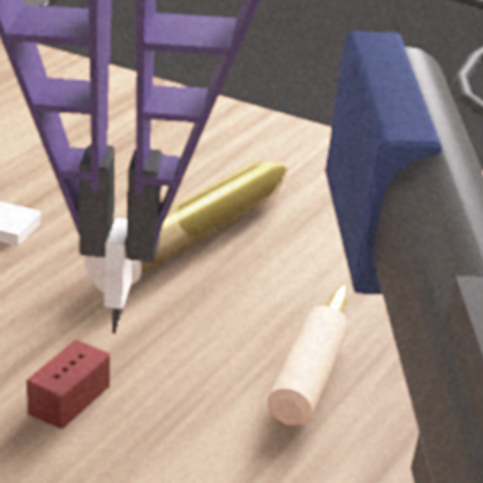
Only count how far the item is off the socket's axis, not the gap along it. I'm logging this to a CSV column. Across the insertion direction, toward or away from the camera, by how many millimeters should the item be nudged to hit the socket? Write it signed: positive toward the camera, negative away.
5.0
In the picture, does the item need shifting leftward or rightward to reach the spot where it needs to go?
It needs shifting leftward.
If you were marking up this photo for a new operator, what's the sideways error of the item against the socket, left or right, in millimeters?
Right, 12.4 mm
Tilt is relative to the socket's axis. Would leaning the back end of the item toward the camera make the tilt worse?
No
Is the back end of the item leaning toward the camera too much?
No
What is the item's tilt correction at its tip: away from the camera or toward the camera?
The tip needs 6° away from the camera.
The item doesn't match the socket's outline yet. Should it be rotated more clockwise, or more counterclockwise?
It should be rotated more clockwise.
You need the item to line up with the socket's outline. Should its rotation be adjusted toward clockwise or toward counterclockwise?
It should be adjusted toward clockwise.
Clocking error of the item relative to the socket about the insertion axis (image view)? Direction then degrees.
CCW 25 deg
